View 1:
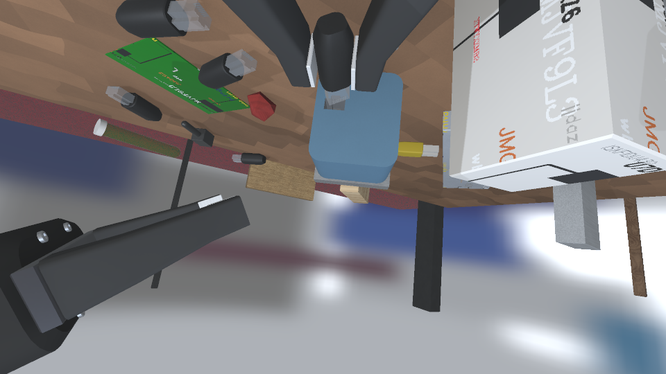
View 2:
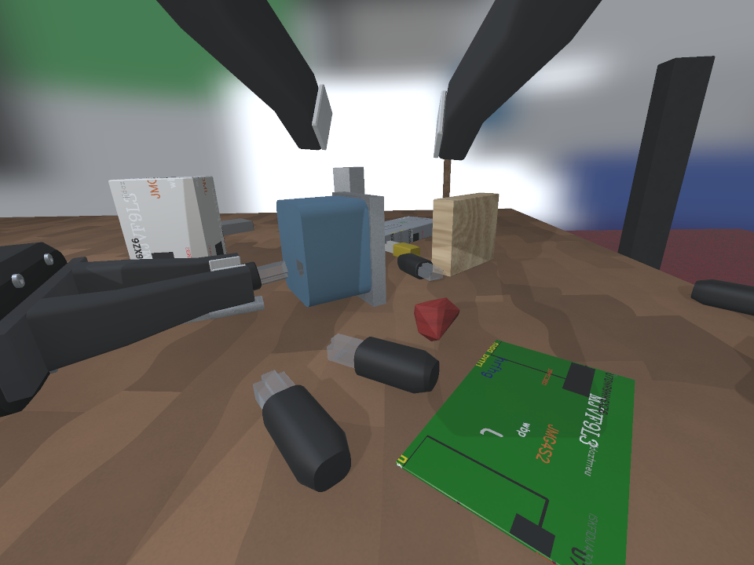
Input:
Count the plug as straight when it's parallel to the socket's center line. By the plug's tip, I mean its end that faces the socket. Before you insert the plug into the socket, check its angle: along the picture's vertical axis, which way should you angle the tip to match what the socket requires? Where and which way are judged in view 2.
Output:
Down
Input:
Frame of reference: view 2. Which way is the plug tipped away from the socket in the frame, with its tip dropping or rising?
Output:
rising
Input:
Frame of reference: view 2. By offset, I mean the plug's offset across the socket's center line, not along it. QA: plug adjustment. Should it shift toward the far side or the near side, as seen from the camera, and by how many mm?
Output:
Near side, 1.9 mm
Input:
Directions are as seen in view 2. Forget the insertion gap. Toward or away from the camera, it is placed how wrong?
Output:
Too far away from the camera
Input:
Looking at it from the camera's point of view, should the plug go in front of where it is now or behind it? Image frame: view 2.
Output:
front
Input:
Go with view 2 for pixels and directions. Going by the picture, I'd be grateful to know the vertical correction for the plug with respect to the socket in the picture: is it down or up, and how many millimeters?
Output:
Down, 0.9 mm
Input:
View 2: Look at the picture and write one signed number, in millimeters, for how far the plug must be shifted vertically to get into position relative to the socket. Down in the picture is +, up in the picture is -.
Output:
+0.9 mm
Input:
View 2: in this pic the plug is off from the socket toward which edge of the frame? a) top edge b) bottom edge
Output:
a
